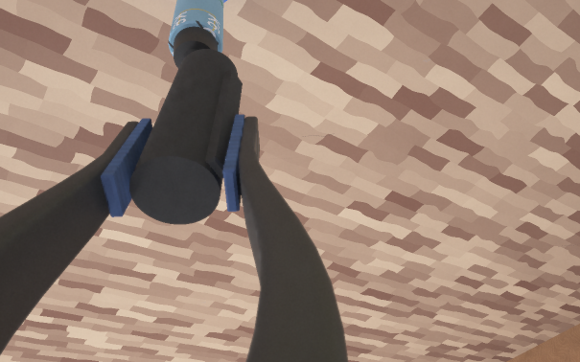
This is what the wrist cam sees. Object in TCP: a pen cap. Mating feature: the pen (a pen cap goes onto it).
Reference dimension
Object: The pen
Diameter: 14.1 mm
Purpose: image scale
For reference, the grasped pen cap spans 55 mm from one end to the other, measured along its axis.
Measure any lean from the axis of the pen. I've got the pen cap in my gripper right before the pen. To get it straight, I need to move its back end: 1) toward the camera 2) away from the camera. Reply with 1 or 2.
2

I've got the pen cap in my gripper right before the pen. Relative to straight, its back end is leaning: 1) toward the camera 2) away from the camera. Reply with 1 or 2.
1

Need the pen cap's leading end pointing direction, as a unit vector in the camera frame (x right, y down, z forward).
[-0.04, -0.55, 0.84]

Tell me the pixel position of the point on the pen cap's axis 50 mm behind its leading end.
(179, 178)

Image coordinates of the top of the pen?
(193, 68)

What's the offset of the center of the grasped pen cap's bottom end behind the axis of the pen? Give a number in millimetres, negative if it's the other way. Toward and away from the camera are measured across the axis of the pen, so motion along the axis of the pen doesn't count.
1.3

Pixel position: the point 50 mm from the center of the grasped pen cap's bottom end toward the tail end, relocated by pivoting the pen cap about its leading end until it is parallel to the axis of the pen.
(201, 200)

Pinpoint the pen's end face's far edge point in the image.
(193, 73)

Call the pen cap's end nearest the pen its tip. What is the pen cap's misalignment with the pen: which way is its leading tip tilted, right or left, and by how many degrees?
Right, 6 degrees

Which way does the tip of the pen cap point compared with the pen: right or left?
Right

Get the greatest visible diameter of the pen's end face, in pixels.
14 px

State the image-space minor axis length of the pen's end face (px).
12 px

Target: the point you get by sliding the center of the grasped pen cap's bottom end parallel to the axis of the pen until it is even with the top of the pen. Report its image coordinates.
(208, 73)

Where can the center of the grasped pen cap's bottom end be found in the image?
(208, 76)

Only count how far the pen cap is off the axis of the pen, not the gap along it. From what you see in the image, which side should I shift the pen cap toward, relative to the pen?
The left

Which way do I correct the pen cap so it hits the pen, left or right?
left
